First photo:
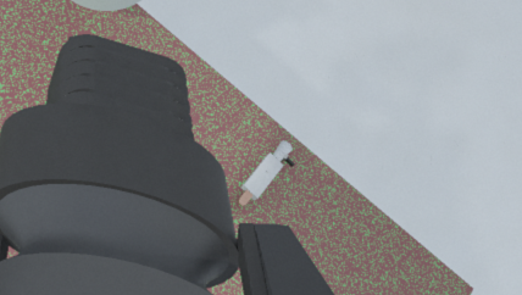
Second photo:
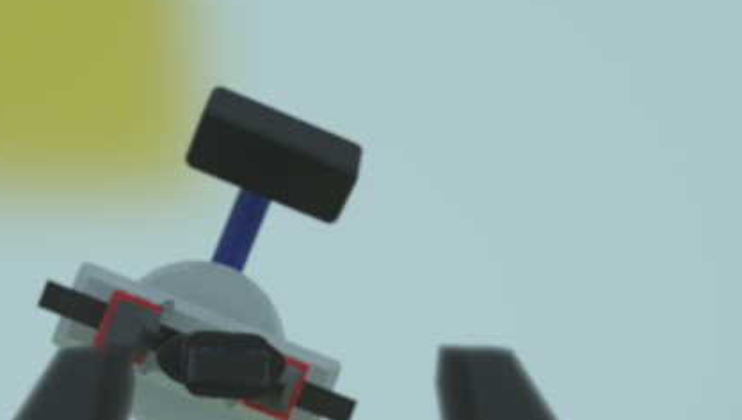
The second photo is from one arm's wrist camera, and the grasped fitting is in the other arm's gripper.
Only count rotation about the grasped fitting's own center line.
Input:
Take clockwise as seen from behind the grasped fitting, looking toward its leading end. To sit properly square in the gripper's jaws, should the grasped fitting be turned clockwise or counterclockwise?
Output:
Counterclockwise
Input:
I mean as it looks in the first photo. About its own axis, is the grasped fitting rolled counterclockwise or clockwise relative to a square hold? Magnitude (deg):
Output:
18° clockwise
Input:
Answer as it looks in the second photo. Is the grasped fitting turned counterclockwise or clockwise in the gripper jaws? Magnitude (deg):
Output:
18° counterclockwise
